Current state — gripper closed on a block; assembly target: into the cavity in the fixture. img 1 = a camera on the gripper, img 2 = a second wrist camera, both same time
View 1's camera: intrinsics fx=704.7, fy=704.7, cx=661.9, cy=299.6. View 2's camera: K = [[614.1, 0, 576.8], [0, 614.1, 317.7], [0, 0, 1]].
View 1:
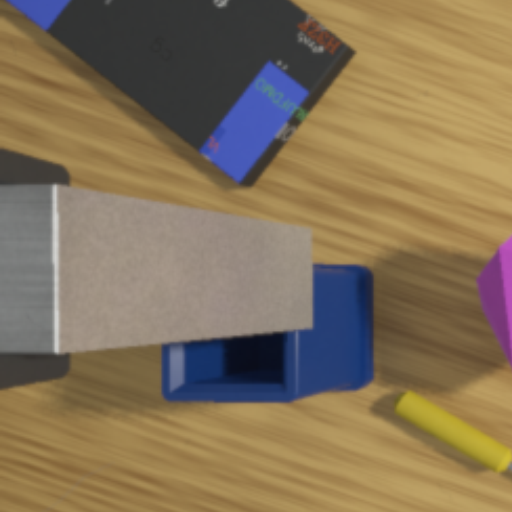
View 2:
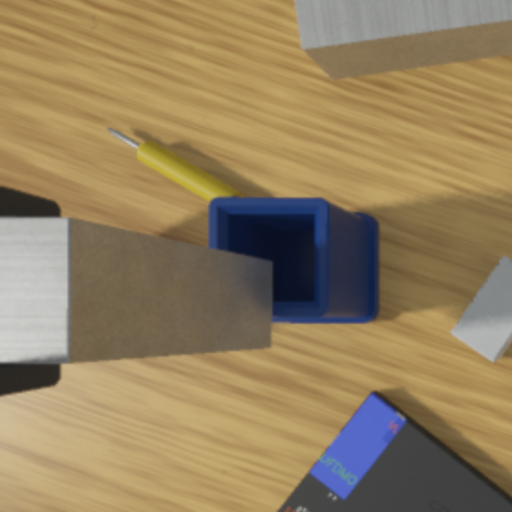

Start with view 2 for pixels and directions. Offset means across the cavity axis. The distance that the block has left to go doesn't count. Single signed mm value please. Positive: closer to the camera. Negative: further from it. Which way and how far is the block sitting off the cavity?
-8

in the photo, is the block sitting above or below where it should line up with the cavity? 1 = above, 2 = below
2

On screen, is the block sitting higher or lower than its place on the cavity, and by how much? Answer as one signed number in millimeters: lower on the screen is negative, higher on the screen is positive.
-15 mm
